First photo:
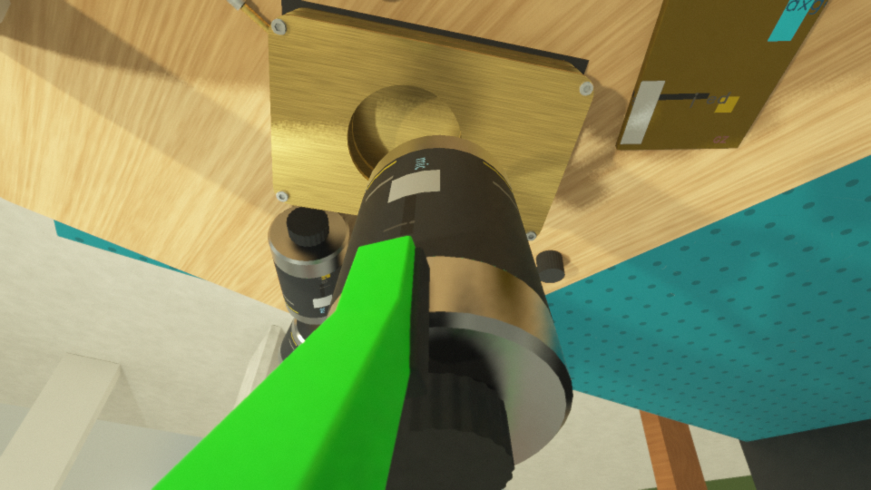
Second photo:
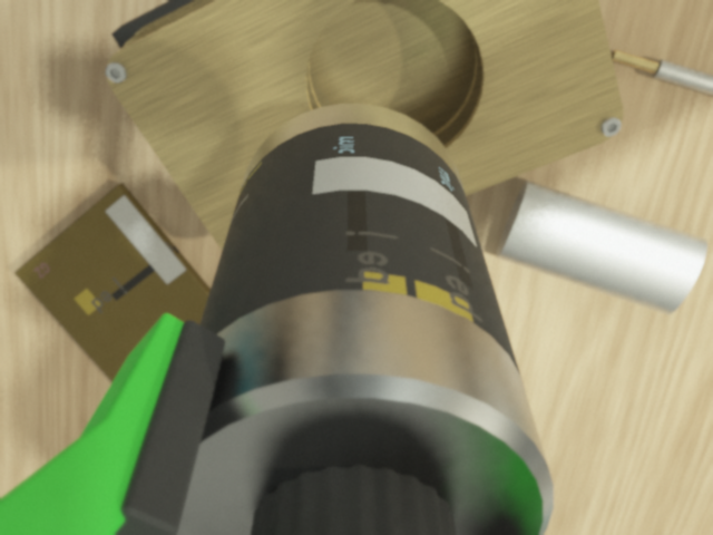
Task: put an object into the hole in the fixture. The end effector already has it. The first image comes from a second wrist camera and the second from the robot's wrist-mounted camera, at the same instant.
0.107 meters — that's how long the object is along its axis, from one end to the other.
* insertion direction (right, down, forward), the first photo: [0.00, -0.57, 0.82]
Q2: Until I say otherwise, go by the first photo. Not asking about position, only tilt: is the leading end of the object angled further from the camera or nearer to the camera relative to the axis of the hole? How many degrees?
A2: 0°
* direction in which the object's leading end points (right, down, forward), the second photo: [-0.01, -0.57, 0.82]
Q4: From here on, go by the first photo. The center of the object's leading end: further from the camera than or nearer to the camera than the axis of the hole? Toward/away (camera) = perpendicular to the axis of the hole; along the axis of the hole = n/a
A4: nearer
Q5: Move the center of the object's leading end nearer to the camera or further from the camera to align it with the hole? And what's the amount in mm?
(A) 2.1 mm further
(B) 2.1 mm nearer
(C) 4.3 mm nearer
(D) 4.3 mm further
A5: A
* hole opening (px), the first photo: (404, 144)
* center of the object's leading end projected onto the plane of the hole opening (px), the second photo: (353, 114)
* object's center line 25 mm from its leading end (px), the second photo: (352, 259)
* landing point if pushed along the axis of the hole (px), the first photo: (437, 143)
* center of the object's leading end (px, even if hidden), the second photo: (352, 206)
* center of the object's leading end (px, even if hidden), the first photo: (438, 203)
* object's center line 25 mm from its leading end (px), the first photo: (438, 238)
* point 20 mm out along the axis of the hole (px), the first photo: (402, 159)
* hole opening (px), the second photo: (394, 85)
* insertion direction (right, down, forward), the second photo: [0.00, -0.57, 0.82]
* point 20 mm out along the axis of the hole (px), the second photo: (397, 106)
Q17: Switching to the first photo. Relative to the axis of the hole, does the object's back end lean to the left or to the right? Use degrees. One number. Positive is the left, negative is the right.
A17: 0
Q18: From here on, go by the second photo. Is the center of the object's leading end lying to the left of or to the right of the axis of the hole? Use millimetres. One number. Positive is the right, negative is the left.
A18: -14.9
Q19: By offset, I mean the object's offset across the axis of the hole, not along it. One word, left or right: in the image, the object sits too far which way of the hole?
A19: left
